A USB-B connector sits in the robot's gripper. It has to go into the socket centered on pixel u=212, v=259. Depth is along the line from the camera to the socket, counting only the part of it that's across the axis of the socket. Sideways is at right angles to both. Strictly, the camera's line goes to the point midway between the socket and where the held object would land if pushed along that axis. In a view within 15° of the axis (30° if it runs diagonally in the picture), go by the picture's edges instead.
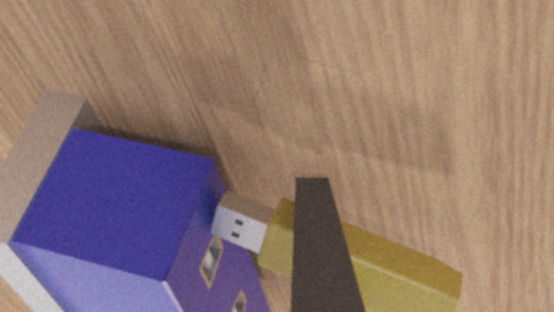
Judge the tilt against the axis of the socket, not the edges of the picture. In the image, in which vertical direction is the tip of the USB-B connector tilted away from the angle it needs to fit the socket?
Up
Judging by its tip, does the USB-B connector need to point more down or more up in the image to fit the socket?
down
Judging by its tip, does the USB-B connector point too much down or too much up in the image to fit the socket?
up
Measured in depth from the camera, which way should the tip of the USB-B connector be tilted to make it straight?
Away from the camera
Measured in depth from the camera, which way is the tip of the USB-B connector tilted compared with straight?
Toward the camera
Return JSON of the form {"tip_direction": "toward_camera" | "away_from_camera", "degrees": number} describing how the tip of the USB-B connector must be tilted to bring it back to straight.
{"tip_direction": "away_from_camera", "degrees": 12}
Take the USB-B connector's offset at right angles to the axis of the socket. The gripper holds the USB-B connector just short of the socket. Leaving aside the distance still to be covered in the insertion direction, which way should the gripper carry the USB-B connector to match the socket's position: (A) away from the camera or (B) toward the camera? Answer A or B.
A
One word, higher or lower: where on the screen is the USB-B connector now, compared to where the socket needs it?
higher
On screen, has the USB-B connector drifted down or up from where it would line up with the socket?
Up
